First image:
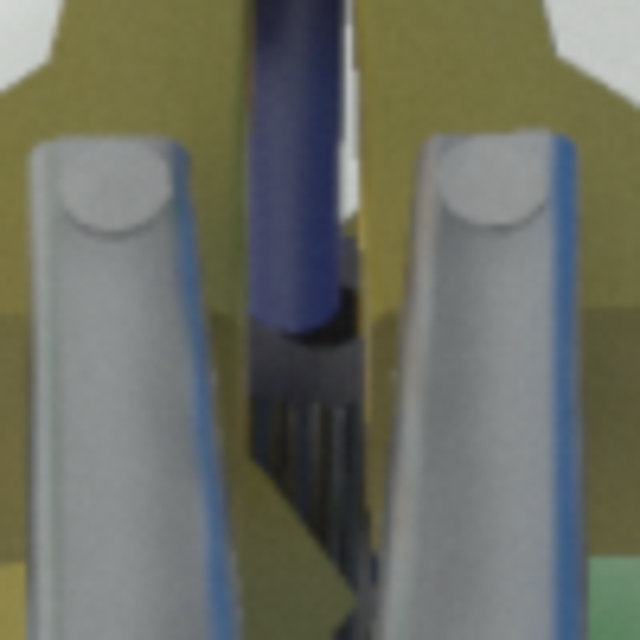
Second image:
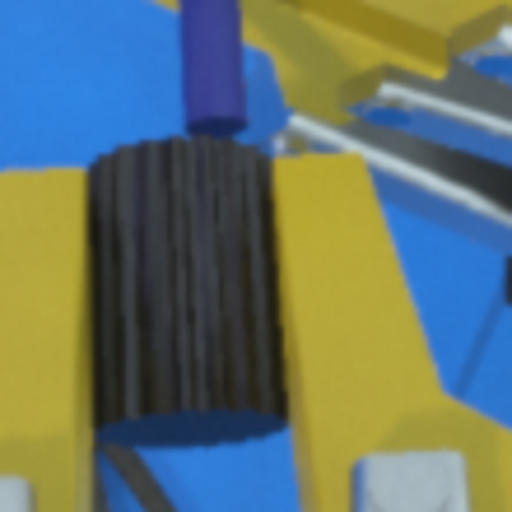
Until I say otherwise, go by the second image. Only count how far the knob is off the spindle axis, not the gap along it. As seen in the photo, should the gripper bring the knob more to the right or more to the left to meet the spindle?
It should bring it more to the right.
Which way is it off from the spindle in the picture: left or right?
Left
